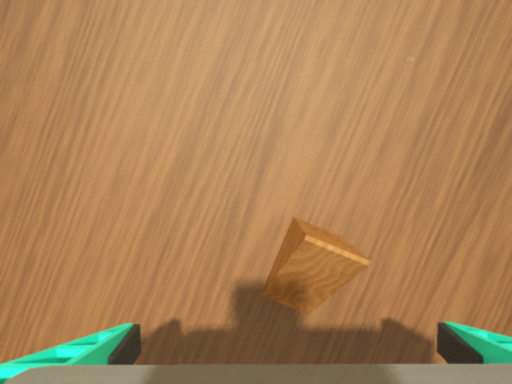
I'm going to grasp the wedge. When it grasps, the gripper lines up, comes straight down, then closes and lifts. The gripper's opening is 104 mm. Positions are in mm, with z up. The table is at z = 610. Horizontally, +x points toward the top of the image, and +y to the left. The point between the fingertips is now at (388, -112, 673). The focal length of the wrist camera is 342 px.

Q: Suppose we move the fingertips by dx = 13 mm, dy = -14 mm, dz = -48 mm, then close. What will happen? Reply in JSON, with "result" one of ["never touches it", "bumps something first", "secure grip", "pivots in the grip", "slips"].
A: {"result": "secure grip"}

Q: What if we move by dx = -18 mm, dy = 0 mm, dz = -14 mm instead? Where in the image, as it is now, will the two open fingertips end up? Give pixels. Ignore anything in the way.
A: (154, 364) and (416, 363)

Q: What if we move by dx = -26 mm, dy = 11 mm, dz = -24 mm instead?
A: (136, 369) and (380, 368)

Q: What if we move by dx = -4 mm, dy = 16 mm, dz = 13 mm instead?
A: (78, 370) and (407, 369)

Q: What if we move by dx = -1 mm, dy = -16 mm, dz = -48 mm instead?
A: (206, 291) and (418, 290)

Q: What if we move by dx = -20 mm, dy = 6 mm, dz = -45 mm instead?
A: (161, 332) and (374, 331)

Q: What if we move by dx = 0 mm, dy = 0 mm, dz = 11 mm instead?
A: (129, 354) and (453, 353)

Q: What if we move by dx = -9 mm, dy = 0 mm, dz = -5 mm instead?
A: (146, 353) and (427, 352)
